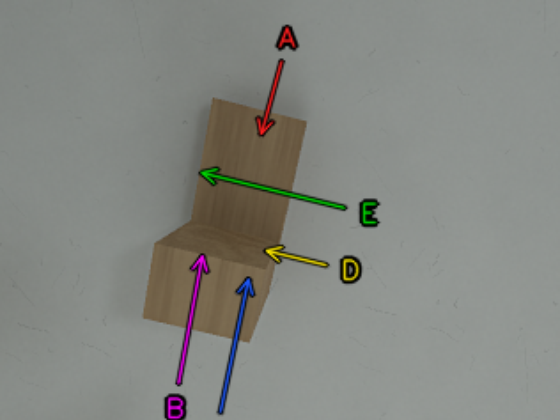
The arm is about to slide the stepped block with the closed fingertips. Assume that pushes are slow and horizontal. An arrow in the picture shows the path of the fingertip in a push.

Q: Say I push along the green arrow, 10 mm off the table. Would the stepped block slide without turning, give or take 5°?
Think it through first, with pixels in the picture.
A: The push goes from (344, 207) to (201, 172).
In the picture, it goes mostly left.
The center of mass is at (230, 239). Projected to the push's height, it's at (236, 233).
The push's line passes above the center of mass.
Pushing left, above the center of mass, turns it counterclockwise.
Answer: No
